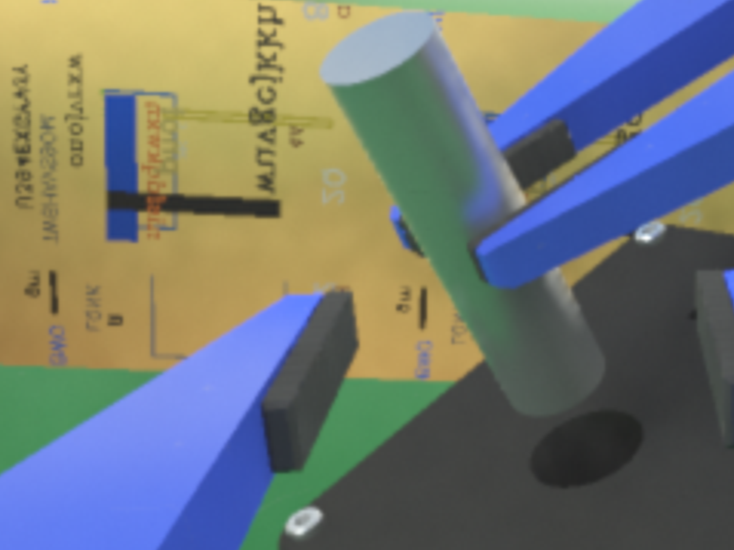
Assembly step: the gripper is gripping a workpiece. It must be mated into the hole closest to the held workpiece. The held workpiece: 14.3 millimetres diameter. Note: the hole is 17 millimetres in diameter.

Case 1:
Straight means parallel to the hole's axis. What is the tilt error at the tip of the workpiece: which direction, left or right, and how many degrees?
Right, 4.8°
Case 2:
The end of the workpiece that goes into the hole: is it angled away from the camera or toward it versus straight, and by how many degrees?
Away from the camera, 6.8°
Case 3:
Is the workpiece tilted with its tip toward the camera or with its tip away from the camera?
It's tilted 6.8° with its tip away from the camera.
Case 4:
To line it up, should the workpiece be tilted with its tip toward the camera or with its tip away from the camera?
Tilt it 6.8° with its tip toward the camera.
